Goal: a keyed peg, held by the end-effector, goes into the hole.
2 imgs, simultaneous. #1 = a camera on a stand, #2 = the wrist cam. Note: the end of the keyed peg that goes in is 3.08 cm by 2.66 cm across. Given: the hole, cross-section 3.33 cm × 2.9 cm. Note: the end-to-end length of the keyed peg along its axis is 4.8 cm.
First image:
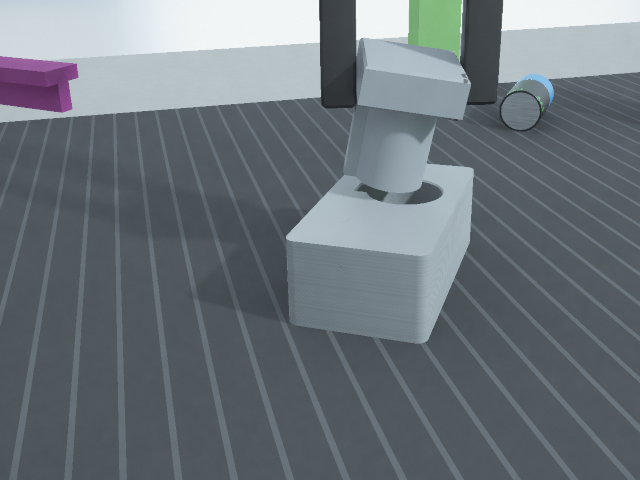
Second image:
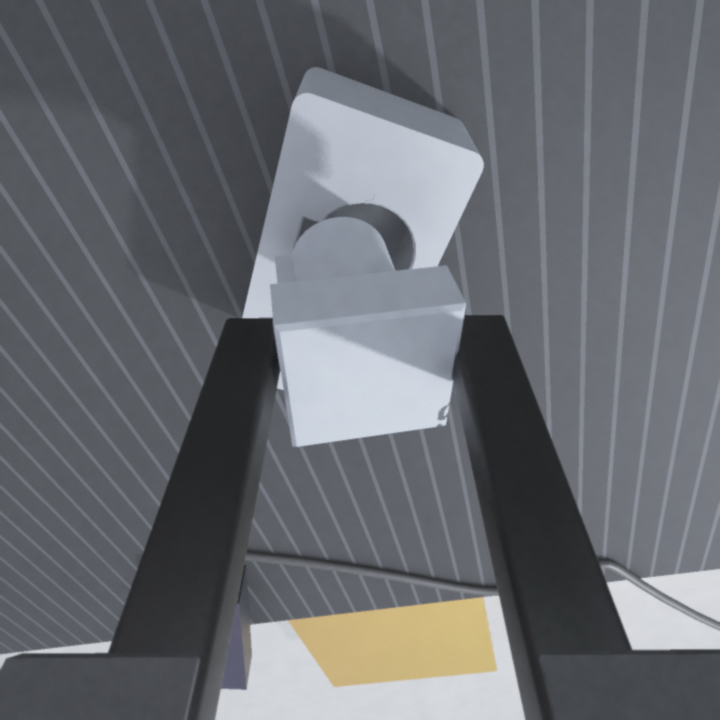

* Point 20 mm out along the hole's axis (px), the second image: (363, 289)
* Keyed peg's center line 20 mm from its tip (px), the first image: (398, 129)
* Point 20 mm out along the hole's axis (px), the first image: (405, 141)
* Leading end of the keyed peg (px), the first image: (388, 177)

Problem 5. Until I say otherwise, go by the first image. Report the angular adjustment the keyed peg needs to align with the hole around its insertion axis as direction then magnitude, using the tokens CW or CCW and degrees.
CW 19
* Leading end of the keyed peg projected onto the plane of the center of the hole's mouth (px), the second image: (340, 251)
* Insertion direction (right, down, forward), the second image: [0.00, -0.62, 0.78]

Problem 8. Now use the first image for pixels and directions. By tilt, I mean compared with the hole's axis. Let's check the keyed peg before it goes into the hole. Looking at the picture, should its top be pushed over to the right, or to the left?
Left

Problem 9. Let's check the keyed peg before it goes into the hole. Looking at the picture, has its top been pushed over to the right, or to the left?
Right
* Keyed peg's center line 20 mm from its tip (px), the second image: (351, 304)
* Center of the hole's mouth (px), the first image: (404, 190)
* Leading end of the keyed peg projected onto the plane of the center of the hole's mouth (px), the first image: (387, 190)
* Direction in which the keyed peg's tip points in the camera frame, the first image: [-0.15, 0.86, 0.48]
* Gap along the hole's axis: 5.5 mm
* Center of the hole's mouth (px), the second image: (363, 253)

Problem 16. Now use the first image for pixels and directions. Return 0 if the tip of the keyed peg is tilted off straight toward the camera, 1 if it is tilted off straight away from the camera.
1

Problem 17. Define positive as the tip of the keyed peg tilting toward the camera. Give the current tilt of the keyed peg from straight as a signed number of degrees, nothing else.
-5

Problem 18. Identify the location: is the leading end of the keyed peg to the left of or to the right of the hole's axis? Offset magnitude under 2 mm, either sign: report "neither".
Left

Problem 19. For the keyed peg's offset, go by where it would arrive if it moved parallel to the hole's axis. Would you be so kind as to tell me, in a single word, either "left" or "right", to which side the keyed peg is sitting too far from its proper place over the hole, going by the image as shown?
left
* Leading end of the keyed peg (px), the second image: (339, 260)

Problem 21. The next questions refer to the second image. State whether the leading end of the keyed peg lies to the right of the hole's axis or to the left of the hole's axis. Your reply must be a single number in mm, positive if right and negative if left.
-6.6

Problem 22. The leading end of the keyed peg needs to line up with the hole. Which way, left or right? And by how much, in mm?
6.6 mm right
